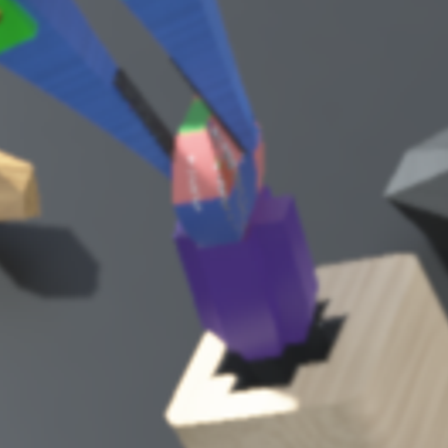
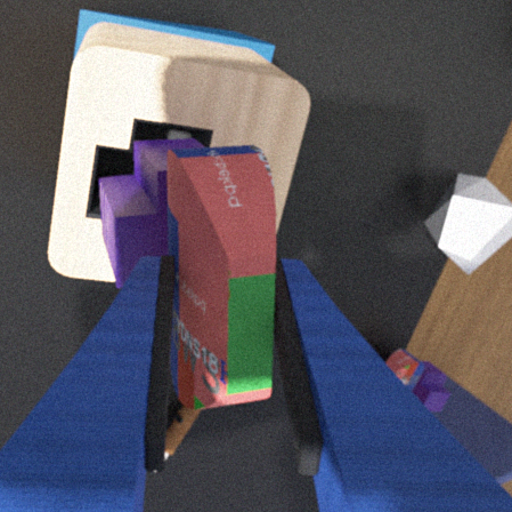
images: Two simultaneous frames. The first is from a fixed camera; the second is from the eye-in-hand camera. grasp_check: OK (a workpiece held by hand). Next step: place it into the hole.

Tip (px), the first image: (270, 336)
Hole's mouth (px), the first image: (278, 346)
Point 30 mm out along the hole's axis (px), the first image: (216, 230)
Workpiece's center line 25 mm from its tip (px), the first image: (237, 229)
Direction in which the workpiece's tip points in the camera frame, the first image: [0.29, 0.87, 0.40]
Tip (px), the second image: (157, 191)
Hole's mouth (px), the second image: (161, 191)
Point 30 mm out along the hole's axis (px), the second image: (175, 269)
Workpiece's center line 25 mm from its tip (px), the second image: (189, 237)
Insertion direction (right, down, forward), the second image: [-0.11, -0.34, 0.93]
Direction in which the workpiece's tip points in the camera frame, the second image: [-0.24, -0.24, 0.94]
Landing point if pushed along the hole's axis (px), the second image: (156, 187)
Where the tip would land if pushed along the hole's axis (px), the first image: (275, 345)
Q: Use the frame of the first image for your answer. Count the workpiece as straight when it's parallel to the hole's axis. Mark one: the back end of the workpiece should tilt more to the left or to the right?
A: left
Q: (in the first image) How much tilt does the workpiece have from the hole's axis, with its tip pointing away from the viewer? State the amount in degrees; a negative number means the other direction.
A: -2
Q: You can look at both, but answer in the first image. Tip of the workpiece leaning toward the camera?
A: Yes
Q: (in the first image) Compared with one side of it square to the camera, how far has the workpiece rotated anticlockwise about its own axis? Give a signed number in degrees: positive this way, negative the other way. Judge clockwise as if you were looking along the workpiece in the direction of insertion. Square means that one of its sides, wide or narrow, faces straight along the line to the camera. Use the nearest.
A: -19
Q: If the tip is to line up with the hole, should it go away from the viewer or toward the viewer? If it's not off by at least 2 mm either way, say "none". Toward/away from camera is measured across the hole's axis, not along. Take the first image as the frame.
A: none
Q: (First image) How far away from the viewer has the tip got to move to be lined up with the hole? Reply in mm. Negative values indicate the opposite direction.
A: -1.2
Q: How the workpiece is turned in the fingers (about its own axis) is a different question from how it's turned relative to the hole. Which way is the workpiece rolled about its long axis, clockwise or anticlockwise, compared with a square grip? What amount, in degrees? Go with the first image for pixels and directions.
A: 1 deg anticlockwise
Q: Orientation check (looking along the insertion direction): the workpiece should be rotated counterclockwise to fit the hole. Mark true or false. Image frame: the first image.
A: False
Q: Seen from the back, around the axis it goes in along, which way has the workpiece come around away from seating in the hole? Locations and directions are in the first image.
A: Counterclockwise
